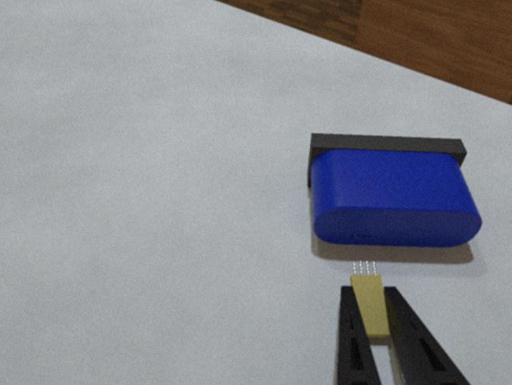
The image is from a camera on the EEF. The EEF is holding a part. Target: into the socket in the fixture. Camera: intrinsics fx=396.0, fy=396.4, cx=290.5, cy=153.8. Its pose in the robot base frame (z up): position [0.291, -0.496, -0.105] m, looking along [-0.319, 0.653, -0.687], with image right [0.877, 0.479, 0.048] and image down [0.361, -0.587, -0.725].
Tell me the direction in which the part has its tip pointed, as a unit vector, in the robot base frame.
[-0.48, 0.86, 0.17]
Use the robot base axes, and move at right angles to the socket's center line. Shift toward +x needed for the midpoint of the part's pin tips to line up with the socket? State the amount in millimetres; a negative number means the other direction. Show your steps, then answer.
Move to the right ≈ 0.7 mm, along [0.85, 0.46, 0.25]
Move away from the viewer ≈ 0.2 mm, along [0.22, 0.12, -0.97]
x: 0.7 × 0.85 + 0.2 × 0.22 = 0.6 mm
Answer: +0.6
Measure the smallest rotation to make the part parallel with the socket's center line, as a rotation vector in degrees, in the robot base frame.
[-8, -5, -1]
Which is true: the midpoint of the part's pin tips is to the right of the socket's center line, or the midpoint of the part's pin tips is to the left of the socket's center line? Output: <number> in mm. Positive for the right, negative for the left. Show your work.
Tip at [363, 261], socket at [361, 236]
Gap along the axis ≈ 11.8 mm
Pushed straight in, it lands at [359, 236]
Its miss has a component of 1.7 px to the left
Scale that way ≈ 2.49 px/mm
Offset = 1.7 / 2.49 = 0.7 mm
Answer: -0.7
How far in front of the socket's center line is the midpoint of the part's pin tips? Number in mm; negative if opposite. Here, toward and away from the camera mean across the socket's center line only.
+0.2
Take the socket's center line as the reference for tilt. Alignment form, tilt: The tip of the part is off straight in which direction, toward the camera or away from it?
The tip is off straight by 9° toward the camera.
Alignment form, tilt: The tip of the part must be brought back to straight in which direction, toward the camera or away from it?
The tip must be brought back 9° away from the camera.
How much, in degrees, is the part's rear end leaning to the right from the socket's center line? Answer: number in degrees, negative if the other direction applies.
-1
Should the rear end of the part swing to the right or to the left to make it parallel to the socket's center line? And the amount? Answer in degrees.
1 deg right
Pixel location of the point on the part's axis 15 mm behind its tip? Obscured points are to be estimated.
[368, 301]
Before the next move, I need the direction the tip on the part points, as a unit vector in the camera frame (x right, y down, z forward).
[0.00, -0.80, 0.60]
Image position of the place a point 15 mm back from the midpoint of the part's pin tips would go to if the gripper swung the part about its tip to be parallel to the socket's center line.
[368, 299]
